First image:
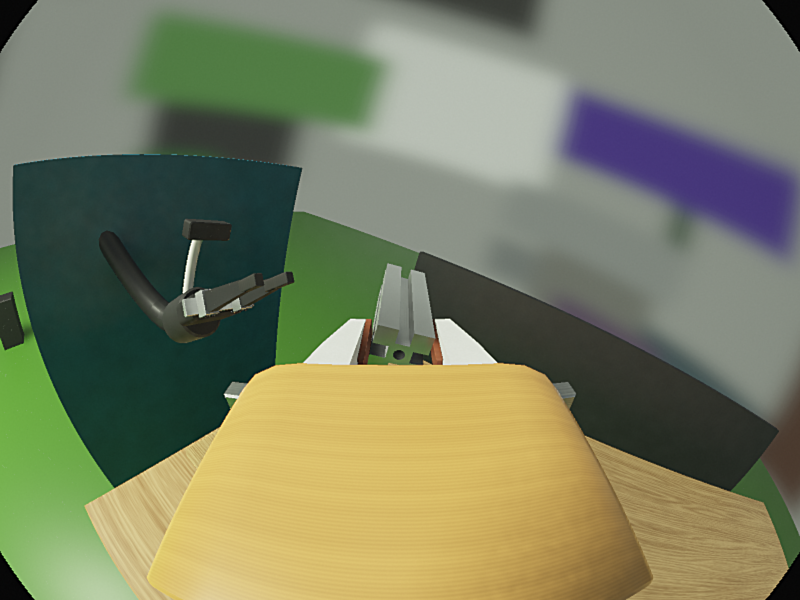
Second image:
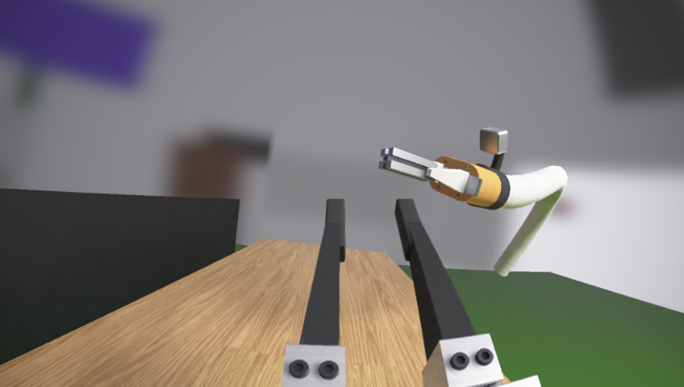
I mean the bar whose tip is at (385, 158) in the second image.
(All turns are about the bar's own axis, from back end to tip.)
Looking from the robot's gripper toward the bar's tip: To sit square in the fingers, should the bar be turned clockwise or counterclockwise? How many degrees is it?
Counterclockwise, 15°
